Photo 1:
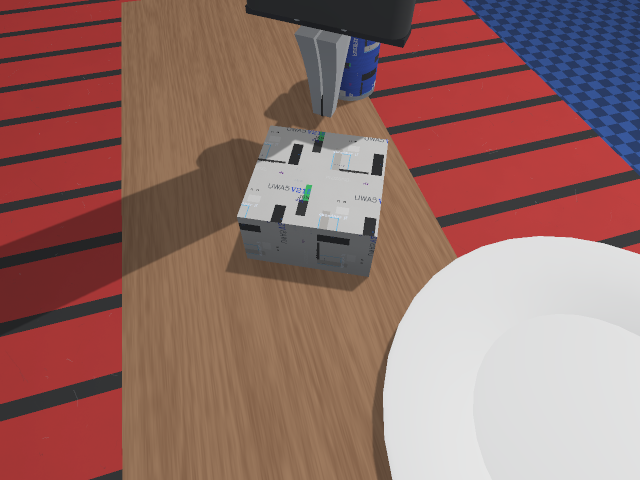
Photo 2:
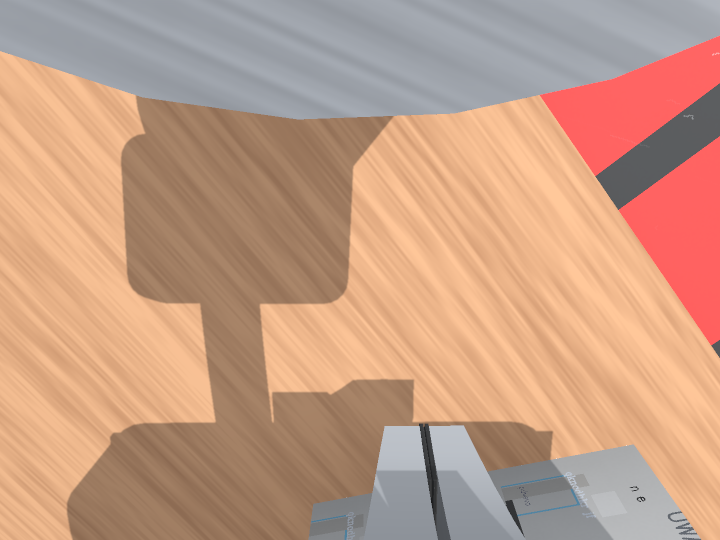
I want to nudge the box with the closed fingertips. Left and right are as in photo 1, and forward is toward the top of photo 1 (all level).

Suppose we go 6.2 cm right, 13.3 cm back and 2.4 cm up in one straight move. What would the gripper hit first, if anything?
The box
